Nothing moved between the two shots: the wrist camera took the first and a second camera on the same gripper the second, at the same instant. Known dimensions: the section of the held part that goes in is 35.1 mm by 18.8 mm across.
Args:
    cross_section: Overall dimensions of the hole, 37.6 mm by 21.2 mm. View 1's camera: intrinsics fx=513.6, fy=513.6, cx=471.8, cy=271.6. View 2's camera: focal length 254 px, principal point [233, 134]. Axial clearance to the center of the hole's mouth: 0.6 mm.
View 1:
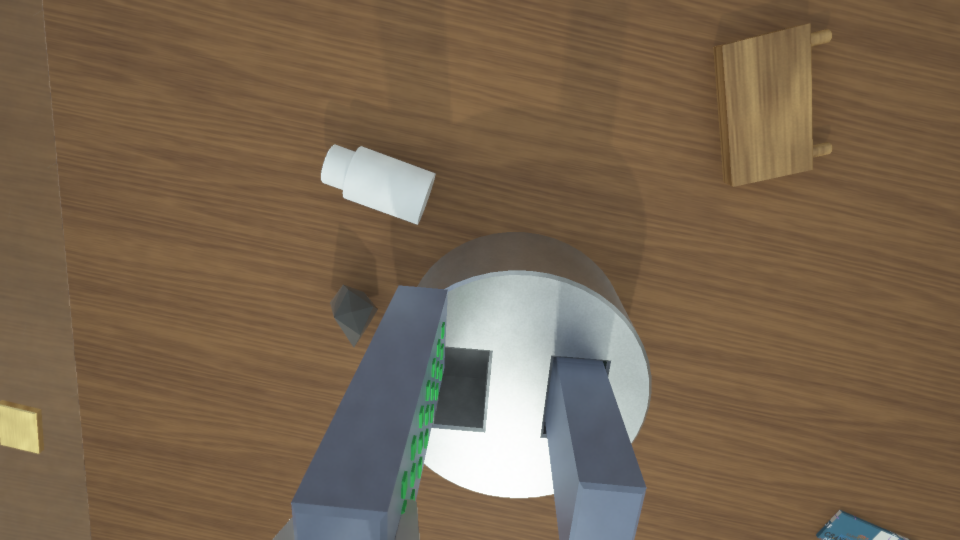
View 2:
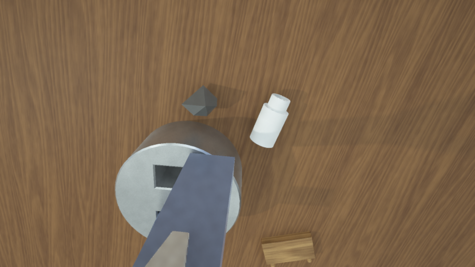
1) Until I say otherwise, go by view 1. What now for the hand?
Move the held part 20 mm right and 26 mm away from the camera. Then push it straight in.

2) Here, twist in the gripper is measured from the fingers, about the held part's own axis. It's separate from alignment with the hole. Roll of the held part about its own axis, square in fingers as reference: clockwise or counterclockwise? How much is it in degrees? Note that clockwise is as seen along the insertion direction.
0 degrees
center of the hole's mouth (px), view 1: [460, 390]
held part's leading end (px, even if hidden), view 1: [422, 326]
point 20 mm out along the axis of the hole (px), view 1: [456, 420]
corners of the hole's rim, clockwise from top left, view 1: [436, 348], [489, 352], [482, 430], [433, 425]
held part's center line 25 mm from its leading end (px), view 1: [411, 361]
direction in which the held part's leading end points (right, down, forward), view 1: [0.07, -0.38, 0.92]
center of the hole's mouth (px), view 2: [177, 178]
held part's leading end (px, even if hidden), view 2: [212, 164]
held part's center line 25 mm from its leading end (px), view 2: [207, 182]
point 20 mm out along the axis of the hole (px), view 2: [171, 193]
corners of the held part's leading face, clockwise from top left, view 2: [192, 153], [233, 157], [231, 175], [191, 171]
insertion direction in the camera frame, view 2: [0.04, -0.39, 0.92]
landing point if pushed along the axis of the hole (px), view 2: [212, 164]
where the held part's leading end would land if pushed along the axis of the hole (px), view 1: [422, 326]

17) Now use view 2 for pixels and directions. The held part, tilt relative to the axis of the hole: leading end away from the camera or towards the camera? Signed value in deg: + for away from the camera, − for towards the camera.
0

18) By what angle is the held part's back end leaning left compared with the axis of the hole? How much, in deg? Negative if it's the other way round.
2
